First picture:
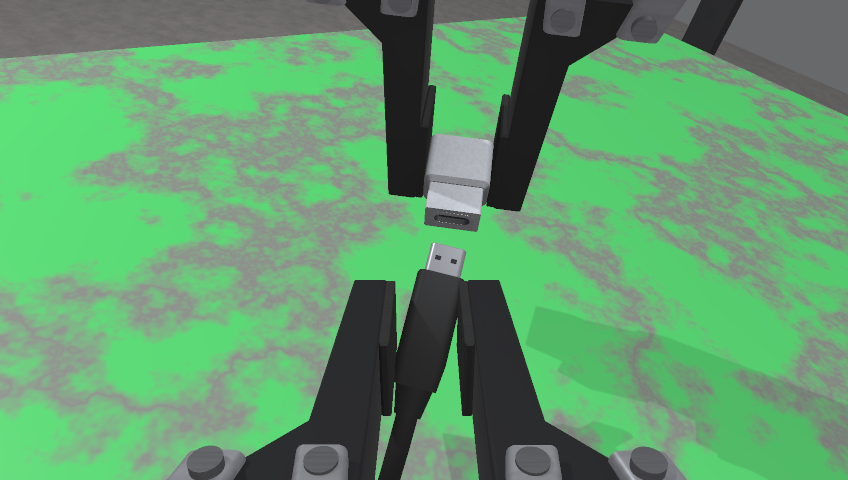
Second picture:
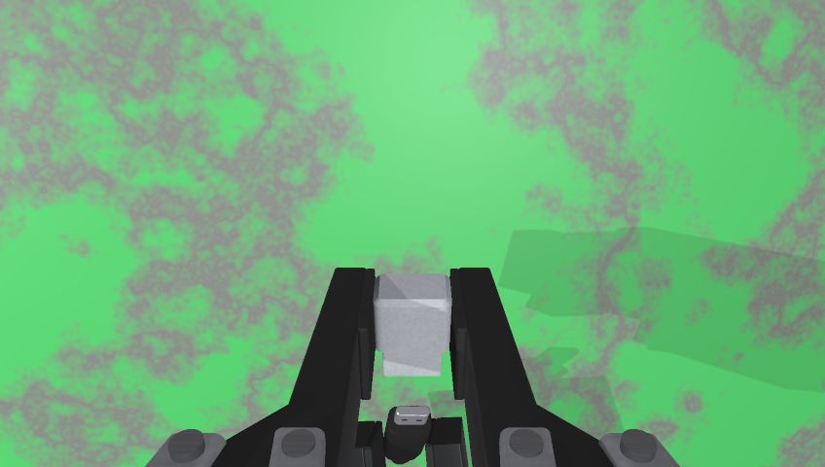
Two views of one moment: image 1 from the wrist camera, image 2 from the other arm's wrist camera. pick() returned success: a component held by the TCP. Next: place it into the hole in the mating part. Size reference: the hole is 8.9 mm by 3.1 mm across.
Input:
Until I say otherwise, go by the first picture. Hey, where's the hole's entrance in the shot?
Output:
(451, 219)
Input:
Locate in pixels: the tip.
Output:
(449, 246)
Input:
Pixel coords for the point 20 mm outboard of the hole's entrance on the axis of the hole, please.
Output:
(442, 290)
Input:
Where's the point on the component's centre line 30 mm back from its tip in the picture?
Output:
(416, 377)
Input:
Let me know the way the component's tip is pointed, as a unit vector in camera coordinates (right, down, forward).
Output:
[0.24, -0.94, 0.24]
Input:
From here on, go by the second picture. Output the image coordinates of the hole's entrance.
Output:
(412, 363)
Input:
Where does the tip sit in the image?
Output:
(413, 410)
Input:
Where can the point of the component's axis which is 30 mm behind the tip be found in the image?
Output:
(401, 446)
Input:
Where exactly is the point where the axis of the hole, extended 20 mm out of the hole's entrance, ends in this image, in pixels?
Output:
(412, 416)
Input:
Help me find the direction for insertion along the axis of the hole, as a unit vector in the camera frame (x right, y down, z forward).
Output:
[0.00, -0.82, -0.57]
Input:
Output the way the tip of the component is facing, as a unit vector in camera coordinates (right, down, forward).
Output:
[0.11, -0.59, -0.80]
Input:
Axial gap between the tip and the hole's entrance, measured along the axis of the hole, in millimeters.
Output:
11.2 mm
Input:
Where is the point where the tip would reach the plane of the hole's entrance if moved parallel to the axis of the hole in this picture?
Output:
(413, 379)
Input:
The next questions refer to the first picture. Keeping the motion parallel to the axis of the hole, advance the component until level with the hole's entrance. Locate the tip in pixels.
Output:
(454, 207)
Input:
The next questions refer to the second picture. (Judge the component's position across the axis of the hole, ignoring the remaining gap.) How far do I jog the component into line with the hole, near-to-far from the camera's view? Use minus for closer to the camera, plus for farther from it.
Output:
+5.0 mm
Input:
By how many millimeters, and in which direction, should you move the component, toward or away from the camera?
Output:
5.0 mm away from the camera
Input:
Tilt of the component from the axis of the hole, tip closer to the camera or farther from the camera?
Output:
Closer
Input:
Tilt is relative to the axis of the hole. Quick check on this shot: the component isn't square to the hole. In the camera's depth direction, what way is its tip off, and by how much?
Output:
Toward the camera, 18.3°
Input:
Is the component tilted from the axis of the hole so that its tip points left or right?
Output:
Right
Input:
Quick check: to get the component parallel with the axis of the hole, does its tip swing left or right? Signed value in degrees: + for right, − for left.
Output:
-6.1
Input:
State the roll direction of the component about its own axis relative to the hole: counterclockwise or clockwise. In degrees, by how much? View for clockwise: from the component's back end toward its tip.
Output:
Clockwise, 2.2°
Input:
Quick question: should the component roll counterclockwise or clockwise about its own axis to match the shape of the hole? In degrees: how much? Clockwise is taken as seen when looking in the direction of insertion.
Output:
Counterclockwise, 2.2°
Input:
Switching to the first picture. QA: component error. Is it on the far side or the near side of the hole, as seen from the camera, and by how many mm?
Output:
Near side, 5.0 mm
